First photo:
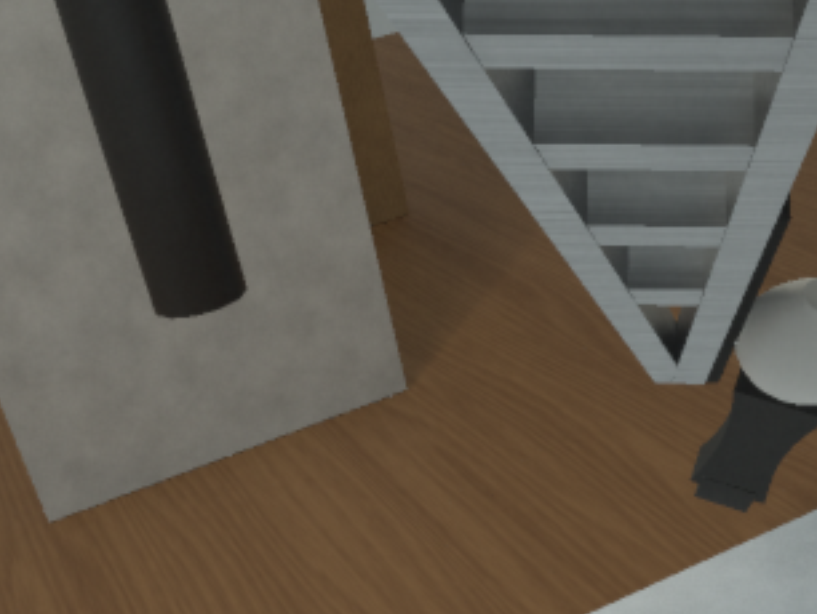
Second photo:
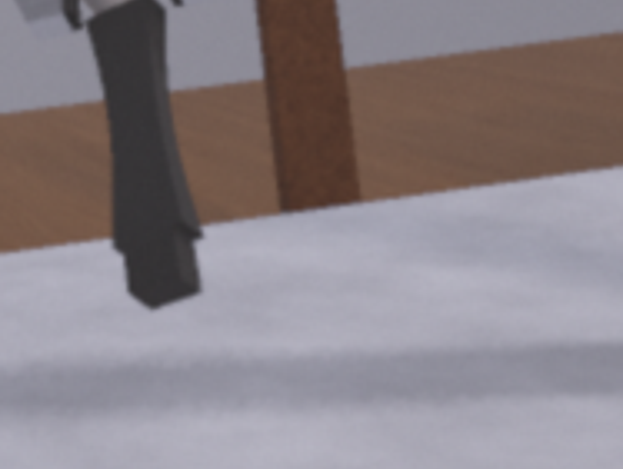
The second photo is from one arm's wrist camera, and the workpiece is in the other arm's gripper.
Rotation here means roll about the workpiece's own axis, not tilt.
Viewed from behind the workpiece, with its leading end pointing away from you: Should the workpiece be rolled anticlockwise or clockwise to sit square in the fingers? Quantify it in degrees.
17° anticlockwise
